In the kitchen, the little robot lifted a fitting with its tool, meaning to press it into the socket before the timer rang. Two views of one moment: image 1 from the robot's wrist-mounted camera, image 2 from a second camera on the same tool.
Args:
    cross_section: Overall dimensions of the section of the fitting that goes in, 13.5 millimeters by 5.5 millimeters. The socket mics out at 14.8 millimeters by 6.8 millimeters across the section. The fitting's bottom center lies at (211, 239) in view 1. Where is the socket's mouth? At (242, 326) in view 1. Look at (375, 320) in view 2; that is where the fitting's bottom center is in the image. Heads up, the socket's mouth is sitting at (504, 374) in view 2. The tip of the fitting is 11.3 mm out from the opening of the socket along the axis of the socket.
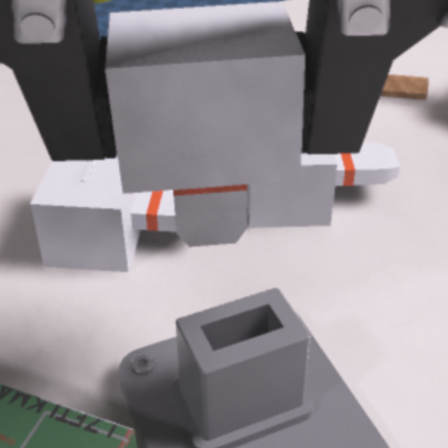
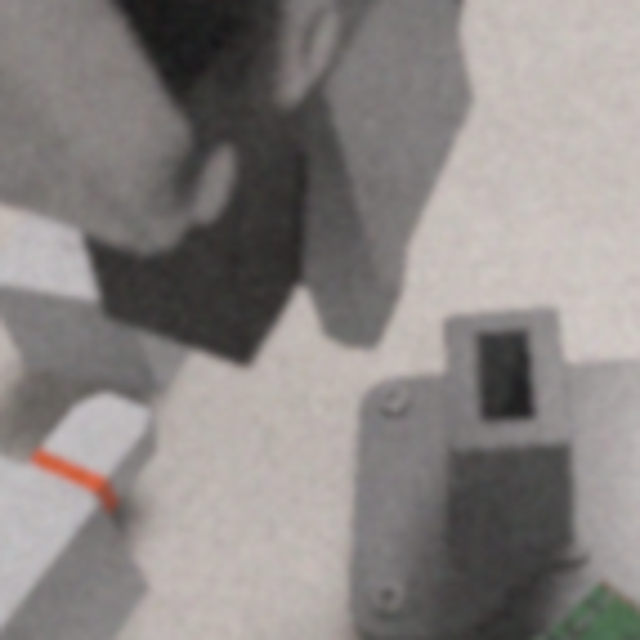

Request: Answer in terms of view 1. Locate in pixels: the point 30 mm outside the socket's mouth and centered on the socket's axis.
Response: (243, 204)

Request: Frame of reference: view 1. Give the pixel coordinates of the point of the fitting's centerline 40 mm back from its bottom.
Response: (202, 51)

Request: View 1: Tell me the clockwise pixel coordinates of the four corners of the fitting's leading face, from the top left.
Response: (188, 235), (234, 231), (236, 243), (189, 247)

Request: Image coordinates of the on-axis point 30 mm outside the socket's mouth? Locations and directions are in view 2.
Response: (479, 177)

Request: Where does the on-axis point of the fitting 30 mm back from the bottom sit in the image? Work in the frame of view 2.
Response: (310, 108)

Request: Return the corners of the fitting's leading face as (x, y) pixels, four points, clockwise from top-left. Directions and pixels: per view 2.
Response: (373, 290), (403, 293), (377, 352), (346, 348)

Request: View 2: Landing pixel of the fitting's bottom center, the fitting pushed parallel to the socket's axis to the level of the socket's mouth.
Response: (390, 385)

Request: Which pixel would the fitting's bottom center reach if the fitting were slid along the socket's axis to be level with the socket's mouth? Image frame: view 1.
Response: (212, 280)

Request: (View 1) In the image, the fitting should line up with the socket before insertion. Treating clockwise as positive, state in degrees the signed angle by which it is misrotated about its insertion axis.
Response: +18°

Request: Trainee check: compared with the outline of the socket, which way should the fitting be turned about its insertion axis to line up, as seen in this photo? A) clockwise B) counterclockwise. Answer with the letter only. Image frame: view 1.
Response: B

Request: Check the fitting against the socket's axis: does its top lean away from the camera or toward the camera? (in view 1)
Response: Away

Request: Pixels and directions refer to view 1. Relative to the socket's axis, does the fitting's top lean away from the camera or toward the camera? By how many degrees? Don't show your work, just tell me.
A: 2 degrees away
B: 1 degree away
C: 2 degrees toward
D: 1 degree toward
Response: A

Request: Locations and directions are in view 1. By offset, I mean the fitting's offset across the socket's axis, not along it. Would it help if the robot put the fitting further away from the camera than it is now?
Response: No

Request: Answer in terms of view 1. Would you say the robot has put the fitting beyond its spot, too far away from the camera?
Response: Yes

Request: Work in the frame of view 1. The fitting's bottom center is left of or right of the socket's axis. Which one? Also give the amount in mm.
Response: Left, 5.7 mm

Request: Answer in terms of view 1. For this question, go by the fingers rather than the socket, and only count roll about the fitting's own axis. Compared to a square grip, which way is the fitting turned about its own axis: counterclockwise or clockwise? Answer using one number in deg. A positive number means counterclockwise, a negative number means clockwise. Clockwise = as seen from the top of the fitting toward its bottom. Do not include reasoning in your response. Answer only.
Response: 3

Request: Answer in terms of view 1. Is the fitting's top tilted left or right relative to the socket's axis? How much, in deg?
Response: Left, 1 degree

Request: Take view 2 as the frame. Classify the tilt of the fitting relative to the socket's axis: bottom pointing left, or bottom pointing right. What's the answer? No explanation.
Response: Right

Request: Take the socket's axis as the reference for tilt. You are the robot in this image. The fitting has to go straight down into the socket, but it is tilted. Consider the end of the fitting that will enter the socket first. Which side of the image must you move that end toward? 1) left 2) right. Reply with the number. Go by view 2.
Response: 1
